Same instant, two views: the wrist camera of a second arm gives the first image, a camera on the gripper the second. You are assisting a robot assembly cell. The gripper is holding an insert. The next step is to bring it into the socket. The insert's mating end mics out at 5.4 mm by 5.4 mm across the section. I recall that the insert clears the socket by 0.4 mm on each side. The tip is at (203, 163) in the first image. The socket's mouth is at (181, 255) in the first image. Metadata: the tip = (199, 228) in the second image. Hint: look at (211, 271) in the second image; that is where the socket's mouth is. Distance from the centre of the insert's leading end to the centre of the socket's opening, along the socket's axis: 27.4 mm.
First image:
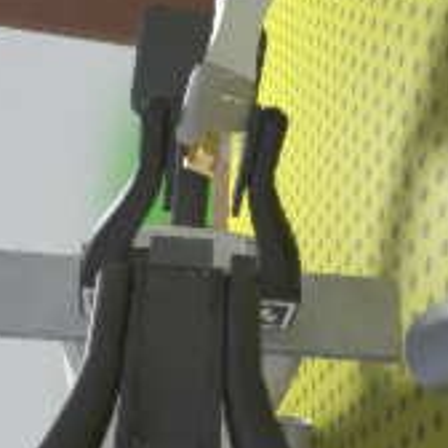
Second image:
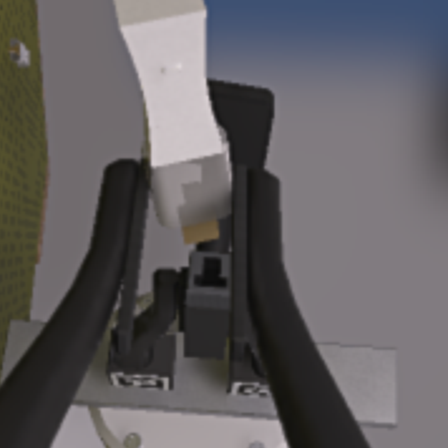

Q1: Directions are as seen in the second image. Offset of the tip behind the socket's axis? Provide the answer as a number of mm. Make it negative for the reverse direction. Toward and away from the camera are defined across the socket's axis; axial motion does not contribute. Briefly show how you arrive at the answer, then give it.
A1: The second image: tip at (199, 228), socket at (211, 271)
The first image: tip at (203, 163), socket at (181, 255)
Let g be the gap along the axis, d the offset away from the second image's camera, and s the offset to the right in the second image
s ≈ -2.6 mm
In the second image it looks 6.4 mm out along the axis: 0.46 g + 0.89 d + 0.02 s = 6.4
In the first image it looks 15.8 mm out along the axis: 0.74 g + 0.67 d = 15.8
Solving: g = 27.8 mm, d = -7.1 mm
=> -7.1
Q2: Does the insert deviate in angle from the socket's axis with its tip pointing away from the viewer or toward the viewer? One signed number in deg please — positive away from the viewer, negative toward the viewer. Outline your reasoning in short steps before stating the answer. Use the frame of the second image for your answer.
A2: Tip at (199, 228)
30 mm back along its center line: (173, 83)
If it were straight, that would be at (206, 107)
The difference has a component of 24.3 px away from the viewer
At about 6.25 px/mm, that's 24.3 / 6.25 = 3.9 mm
Its tail end leans asin(3.9 / 30) = 7° that way, so its tip points toward the viewer
=> -7
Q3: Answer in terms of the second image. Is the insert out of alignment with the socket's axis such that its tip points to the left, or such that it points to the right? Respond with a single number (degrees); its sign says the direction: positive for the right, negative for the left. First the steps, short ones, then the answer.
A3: Tip at (199, 228)
30 mm back along its center line: (173, 83)
If it were straight, that would be at (206, 107)
The difference has a component of 35.7 px to the left
At about 7.99 px/mm, that's 35.7 / 7.99 = 4.5 mm
Its tail end leans asin(4.5 / 30) = 9° that way, so its tip points to the right
=> 9
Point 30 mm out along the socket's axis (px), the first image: (190, 119)
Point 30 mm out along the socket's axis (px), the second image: (219, 183)
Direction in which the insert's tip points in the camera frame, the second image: [0.08, 0.63, 0.77]
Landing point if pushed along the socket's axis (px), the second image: (194, 304)
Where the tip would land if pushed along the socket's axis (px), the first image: (196, 287)
